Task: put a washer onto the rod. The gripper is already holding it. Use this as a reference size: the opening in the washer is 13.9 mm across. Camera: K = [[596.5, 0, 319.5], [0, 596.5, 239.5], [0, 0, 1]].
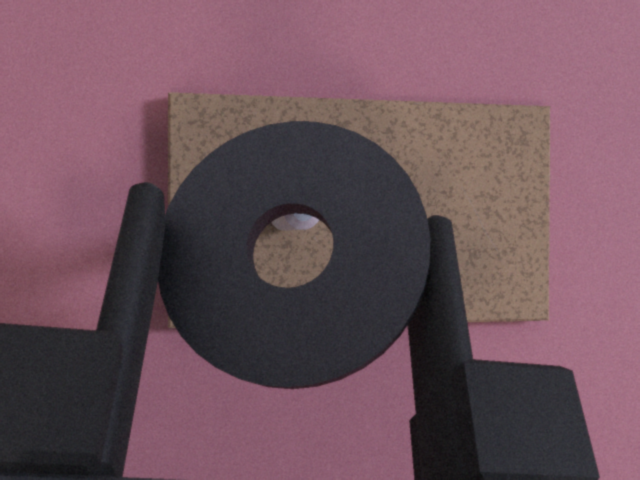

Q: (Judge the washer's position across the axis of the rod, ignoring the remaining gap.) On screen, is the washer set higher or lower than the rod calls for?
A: lower

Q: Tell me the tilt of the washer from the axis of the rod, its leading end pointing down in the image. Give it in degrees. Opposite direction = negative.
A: +19

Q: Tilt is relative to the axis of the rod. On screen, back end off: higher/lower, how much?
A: Higher, 19°

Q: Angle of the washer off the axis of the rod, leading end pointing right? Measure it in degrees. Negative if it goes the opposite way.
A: +16

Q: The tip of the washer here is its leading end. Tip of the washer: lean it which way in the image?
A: Left
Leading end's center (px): (294, 253)
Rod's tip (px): (303, 210)
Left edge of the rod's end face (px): (292, 210)
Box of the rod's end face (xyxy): [292, 199, 314, 221]
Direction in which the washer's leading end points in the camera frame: [0.14, 0.31, 0.94]
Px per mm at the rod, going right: 5.4

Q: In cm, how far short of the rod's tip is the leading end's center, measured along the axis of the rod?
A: Can't tell exactly when looking along the axis: probably 0.70 to 1.90 cm. A side view would help.
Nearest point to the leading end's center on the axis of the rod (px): (311, 207)
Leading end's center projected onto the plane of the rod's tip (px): (288, 251)
